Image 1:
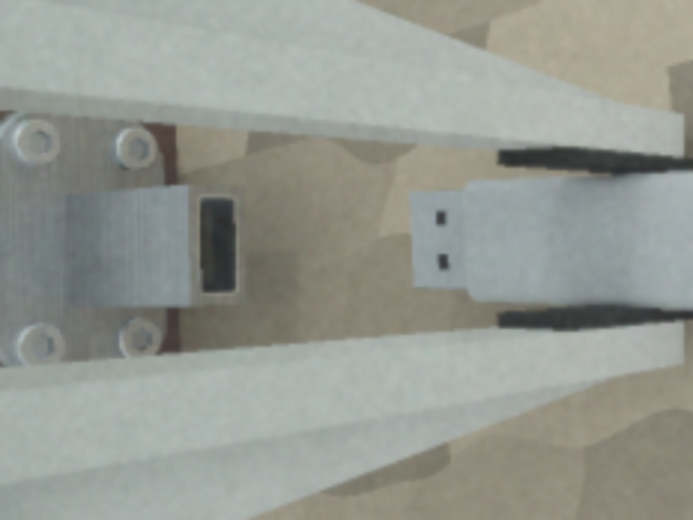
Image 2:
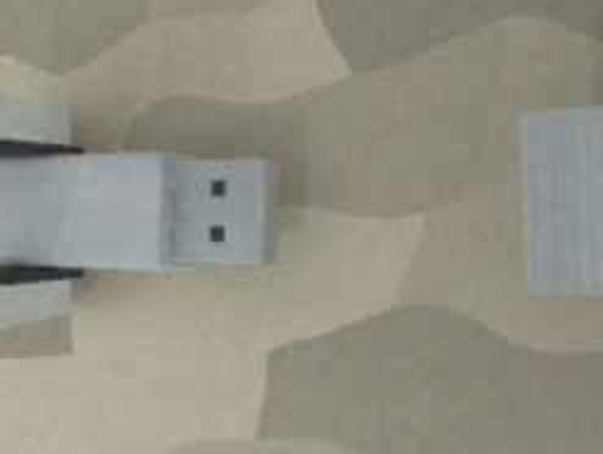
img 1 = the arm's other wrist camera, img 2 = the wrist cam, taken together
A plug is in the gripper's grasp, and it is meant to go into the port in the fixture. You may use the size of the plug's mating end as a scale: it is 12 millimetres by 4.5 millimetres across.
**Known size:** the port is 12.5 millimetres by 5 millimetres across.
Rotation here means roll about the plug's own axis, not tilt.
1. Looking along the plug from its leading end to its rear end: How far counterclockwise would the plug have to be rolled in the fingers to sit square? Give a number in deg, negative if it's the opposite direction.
3
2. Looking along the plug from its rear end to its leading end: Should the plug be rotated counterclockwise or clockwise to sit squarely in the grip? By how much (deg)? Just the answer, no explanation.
clockwise, 3°
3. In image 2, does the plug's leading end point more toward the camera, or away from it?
toward
